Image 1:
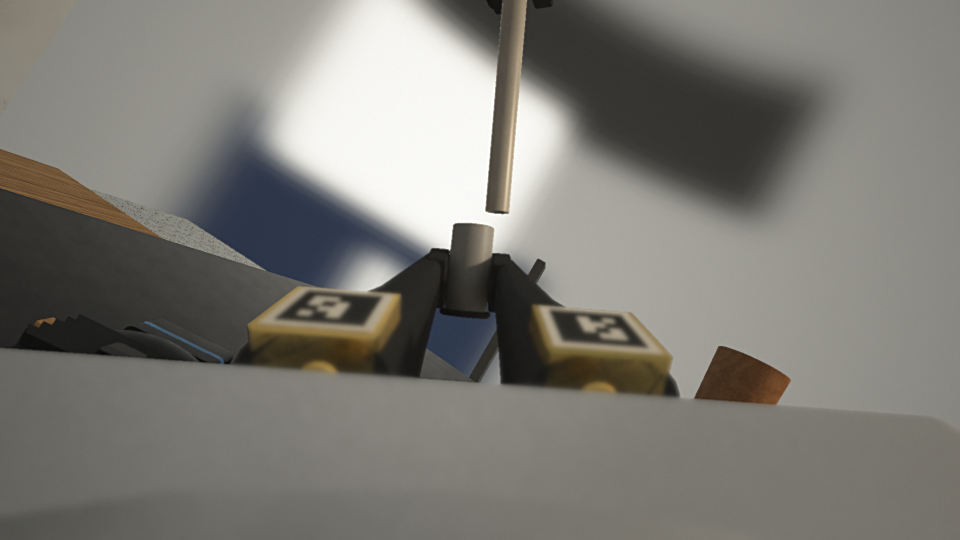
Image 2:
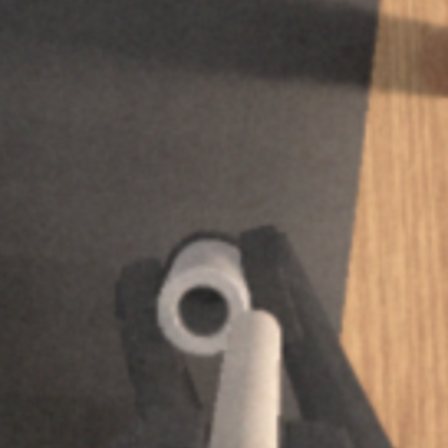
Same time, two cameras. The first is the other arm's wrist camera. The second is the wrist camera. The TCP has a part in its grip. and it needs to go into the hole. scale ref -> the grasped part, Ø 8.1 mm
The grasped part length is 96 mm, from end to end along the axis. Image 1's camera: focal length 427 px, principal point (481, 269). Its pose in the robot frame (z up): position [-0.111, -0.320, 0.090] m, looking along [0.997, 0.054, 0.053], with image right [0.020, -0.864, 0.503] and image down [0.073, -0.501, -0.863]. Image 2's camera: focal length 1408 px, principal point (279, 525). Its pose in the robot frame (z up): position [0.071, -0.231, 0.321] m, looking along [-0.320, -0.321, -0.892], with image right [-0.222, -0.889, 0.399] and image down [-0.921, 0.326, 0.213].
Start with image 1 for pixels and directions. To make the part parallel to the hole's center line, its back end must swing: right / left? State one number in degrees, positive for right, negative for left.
0.8
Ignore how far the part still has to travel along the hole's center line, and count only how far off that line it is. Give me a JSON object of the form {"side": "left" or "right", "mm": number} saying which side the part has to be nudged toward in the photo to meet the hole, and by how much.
{"side": "left", "mm": 7}
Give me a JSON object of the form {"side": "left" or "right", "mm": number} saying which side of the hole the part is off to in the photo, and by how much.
{"side": "right", "mm": 7}
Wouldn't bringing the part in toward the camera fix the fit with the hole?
No
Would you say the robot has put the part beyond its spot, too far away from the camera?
No
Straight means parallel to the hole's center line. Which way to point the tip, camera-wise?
Toward the camera.
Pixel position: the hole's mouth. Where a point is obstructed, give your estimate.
(473, 226)
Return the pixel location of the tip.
(497, 212)
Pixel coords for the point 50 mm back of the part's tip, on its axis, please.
(509, 63)
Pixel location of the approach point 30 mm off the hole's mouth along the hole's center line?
(482, 140)
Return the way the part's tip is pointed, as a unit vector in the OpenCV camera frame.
[-0.08, 1.00, -0.02]
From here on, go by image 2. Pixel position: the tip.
(254, 335)
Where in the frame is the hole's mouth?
(202, 311)
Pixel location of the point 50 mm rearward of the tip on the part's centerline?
(244, 437)
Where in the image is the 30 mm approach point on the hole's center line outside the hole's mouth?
(190, 354)
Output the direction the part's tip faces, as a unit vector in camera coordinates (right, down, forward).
[0.01, -0.38, 0.92]
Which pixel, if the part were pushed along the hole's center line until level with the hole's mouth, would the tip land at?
(254, 328)
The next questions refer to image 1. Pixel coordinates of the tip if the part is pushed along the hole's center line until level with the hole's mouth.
(495, 226)
